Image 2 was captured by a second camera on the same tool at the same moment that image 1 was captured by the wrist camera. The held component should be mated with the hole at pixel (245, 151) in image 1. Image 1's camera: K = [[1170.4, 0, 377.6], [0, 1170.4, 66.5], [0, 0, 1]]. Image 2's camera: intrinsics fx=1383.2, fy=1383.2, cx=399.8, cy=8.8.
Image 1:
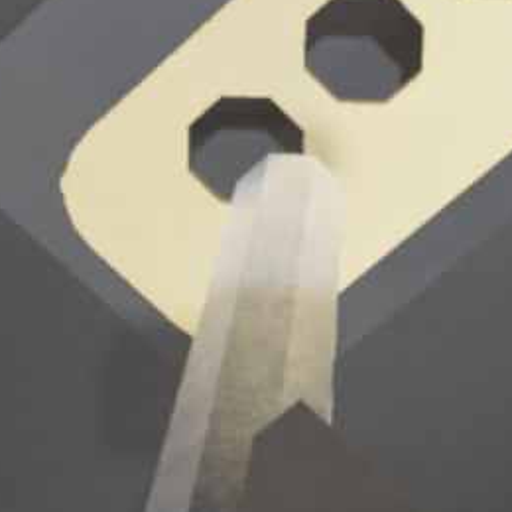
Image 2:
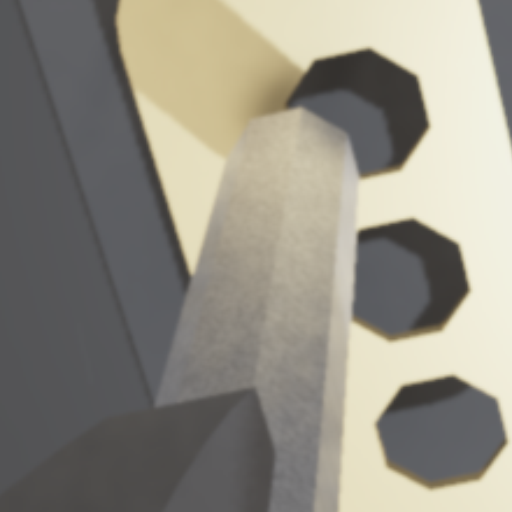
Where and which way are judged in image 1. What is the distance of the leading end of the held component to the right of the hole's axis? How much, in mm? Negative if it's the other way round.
+10
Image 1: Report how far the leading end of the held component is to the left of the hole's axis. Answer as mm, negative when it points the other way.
-10
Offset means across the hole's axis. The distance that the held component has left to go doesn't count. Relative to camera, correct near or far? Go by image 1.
Near
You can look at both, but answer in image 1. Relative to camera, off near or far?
Far
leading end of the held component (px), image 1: [290, 203]
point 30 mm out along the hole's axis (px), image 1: [225, 223]
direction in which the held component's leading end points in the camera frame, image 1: [0.00, -0.30, 0.95]
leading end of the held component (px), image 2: [292, 169]
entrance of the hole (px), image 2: [358, 116]
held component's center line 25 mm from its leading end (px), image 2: [278, 250]
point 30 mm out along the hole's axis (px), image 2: [352, 202]
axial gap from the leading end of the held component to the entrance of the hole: 10 mm
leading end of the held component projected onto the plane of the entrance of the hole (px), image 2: [297, 144]
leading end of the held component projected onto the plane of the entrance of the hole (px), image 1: [294, 181]
